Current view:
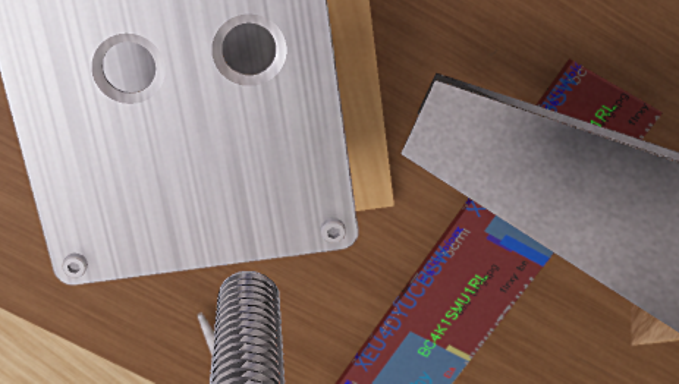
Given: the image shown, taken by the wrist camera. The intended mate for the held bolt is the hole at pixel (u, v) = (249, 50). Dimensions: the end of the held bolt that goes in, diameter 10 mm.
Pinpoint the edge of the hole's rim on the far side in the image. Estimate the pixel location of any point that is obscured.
(248, 76)
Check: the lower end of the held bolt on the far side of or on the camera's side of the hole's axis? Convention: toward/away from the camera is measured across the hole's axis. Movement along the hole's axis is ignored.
Far side
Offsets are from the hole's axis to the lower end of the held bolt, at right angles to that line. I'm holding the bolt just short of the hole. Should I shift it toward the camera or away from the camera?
I should shift it toward the camera.
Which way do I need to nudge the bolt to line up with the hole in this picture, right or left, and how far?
Left, 1 mm
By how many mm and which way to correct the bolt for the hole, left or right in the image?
1 mm left
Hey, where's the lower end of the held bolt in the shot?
(248, 296)
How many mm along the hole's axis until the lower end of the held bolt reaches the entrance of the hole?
38 mm
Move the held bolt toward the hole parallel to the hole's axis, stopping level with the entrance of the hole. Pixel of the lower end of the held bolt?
(251, 184)
